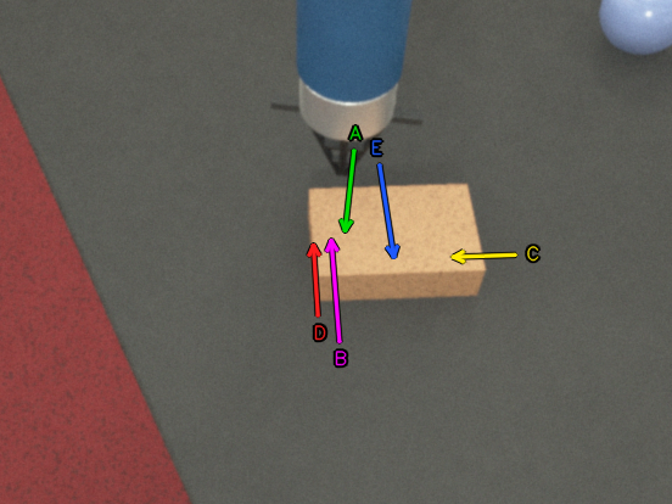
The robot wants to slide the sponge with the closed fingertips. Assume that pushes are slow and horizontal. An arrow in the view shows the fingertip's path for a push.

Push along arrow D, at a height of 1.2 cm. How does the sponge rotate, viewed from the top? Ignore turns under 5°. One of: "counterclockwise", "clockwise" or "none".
clockwise

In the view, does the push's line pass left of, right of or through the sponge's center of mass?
Left of it

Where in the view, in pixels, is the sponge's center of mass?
(391, 241)

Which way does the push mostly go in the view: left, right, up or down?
up

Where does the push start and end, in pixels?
From (317, 315) to (313, 245)
